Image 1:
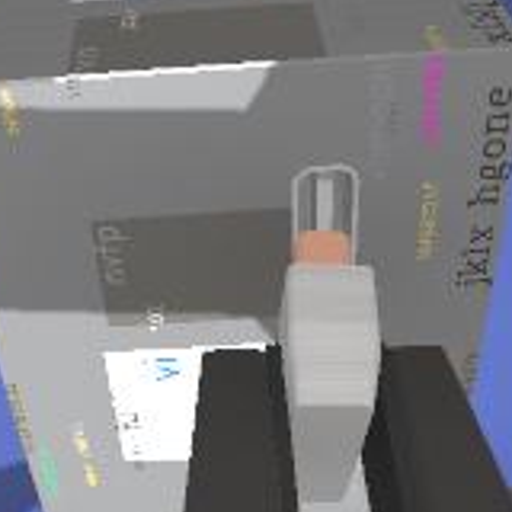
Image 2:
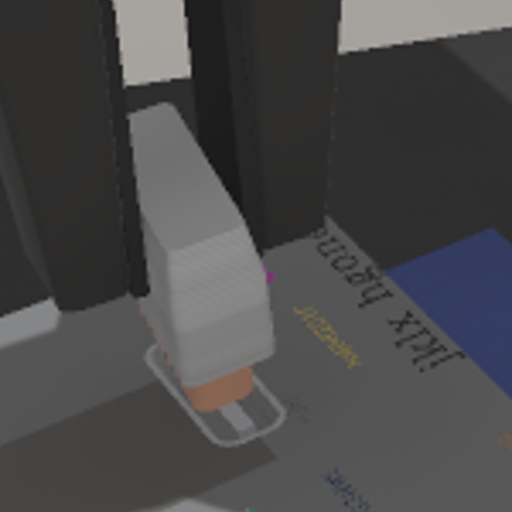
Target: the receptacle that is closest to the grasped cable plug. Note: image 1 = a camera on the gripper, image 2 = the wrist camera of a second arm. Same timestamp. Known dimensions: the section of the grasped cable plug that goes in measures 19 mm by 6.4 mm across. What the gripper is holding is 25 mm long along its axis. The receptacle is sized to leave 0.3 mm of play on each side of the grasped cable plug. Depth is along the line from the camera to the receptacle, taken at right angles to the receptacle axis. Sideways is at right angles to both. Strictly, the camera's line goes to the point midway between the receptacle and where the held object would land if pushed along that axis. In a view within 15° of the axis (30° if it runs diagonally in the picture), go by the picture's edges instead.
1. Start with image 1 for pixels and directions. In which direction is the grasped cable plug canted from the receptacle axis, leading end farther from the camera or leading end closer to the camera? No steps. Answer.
closer
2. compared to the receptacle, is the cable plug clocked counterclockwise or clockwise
clockwise
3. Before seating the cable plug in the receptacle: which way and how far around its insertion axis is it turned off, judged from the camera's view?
clockwise 5°
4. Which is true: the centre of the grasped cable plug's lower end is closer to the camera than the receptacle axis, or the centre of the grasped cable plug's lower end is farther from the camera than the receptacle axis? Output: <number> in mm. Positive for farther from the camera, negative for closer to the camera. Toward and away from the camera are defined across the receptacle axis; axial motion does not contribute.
1
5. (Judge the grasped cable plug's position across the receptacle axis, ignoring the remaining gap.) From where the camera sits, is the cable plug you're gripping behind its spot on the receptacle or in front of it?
Behind
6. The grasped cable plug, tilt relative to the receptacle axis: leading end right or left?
right
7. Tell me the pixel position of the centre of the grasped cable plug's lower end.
(315, 282)
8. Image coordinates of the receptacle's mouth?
(325, 231)
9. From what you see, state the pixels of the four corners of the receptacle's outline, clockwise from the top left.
(298, 172), (354, 168), (349, 285), (298, 289)
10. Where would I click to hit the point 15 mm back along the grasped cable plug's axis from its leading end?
(319, 383)
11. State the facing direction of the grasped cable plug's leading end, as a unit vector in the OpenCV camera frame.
[0.07, -0.65, 0.75]
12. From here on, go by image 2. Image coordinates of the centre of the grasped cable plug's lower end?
(195, 346)
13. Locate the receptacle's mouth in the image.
(214, 385)
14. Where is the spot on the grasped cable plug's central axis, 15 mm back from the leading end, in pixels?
(179, 244)
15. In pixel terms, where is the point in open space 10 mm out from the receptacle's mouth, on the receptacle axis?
(206, 311)
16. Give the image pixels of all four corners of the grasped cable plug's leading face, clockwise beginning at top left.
(134, 301), (193, 279), (259, 393), (198, 418)
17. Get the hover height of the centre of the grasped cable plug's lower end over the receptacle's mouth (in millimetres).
7
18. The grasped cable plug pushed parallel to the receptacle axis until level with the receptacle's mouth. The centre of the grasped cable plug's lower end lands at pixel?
(202, 401)
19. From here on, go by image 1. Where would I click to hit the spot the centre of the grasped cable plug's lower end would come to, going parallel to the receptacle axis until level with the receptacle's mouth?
(308, 243)
